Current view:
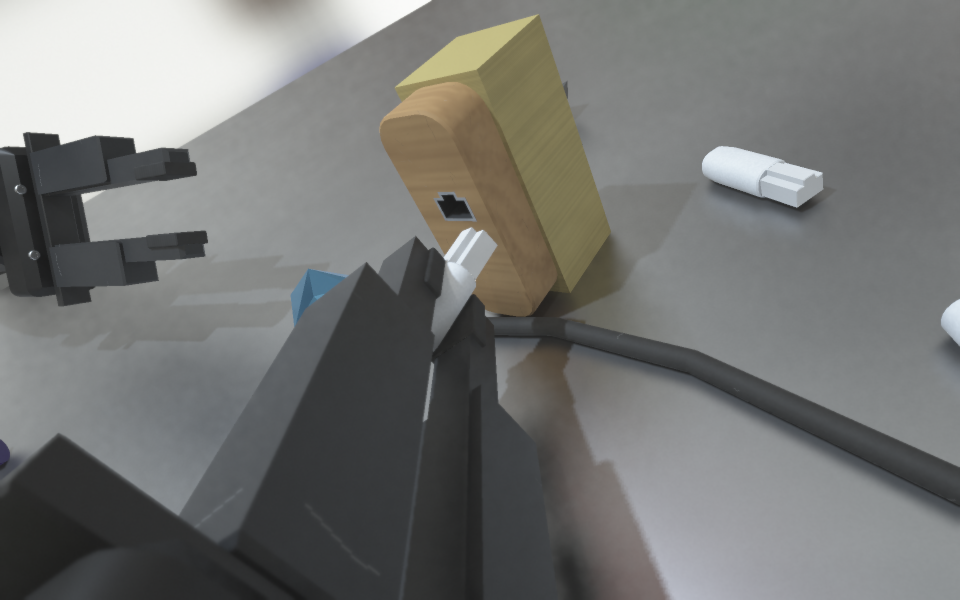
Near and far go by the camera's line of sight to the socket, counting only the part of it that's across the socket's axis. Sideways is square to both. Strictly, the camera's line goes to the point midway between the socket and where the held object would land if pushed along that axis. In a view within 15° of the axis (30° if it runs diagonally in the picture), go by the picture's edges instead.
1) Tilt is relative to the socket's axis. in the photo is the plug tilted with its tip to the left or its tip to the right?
left
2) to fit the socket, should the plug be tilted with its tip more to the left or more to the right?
right
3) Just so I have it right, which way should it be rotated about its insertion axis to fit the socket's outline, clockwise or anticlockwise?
Clockwise
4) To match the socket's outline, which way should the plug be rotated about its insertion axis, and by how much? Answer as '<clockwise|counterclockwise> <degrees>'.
clockwise 17.7
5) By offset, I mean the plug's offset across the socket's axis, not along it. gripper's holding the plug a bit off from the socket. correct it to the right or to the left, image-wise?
to the left
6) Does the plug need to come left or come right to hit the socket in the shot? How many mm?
Left, 12.2 mm
